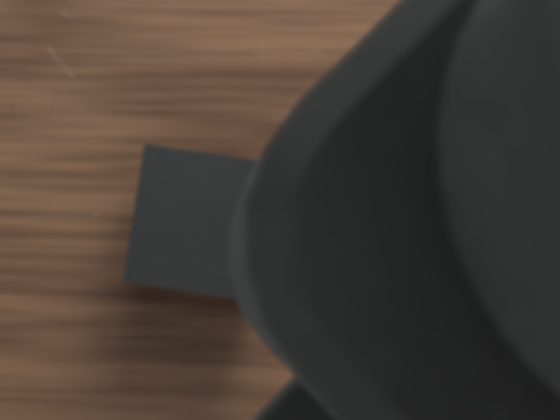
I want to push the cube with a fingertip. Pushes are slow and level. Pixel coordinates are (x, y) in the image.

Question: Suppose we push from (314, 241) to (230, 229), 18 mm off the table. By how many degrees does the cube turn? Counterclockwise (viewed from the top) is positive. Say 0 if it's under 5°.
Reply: 0
